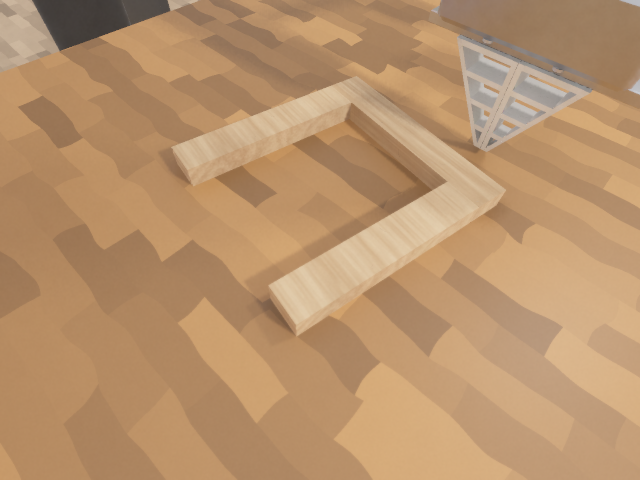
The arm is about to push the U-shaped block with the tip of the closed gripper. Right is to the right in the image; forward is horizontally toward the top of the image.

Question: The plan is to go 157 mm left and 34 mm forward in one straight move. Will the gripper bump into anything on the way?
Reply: Yes
